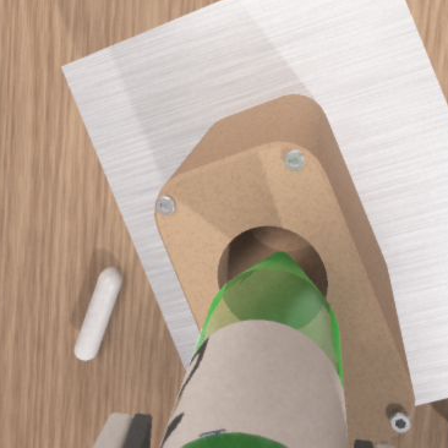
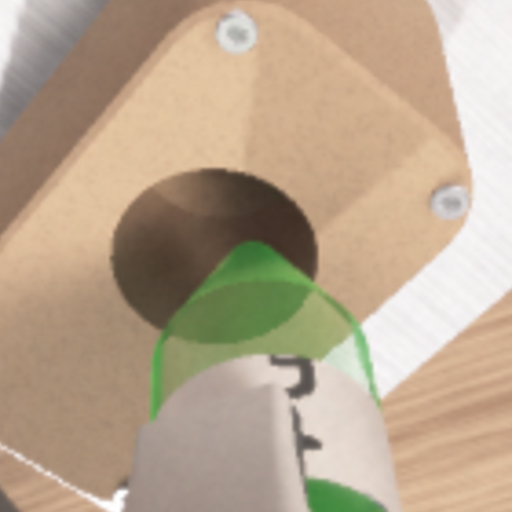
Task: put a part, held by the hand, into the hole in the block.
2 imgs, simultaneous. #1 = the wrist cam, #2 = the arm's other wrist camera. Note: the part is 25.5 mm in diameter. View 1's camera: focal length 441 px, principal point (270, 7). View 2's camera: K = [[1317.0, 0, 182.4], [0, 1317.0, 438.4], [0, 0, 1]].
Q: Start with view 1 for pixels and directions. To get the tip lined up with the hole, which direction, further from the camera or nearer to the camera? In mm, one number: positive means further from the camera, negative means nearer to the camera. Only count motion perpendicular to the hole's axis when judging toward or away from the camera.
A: 4.6

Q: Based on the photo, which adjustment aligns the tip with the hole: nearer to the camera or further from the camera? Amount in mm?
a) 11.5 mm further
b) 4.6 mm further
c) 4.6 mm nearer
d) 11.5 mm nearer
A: b

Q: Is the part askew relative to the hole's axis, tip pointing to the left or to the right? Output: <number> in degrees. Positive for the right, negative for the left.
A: -0.9

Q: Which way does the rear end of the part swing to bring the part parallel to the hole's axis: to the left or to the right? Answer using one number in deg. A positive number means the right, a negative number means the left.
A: -0.9

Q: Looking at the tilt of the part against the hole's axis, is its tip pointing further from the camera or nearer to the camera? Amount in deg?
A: further, 3.3°

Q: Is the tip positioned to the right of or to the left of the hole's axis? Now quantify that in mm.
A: right, 1.6 mm

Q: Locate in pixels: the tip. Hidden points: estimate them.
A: (281, 264)

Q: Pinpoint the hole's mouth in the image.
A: (271, 280)

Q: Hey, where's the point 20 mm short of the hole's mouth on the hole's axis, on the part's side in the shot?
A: (258, 348)

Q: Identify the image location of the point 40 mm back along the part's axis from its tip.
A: (259, 422)

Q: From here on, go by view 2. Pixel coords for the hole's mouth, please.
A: (214, 260)

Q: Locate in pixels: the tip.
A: (251, 262)

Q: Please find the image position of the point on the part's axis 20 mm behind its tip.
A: (259, 356)

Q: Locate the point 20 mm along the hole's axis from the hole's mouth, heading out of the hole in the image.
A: (208, 354)

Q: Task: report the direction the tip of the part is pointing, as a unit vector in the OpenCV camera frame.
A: [-0.01, -0.65, 0.76]

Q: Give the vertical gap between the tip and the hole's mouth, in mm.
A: 0.3 mm

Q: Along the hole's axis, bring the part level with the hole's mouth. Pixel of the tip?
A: (251, 261)

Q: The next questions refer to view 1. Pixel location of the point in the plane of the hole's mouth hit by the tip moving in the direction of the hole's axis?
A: (281, 263)

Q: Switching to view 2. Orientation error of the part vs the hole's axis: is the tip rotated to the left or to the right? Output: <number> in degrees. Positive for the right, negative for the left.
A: -3.4

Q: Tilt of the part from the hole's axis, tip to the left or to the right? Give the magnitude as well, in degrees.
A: left, 3.4°

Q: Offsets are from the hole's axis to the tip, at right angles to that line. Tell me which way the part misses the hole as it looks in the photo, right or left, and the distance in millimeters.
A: Right, 4.8 millimeters

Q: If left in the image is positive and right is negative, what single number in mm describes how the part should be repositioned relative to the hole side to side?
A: +4.8 mm
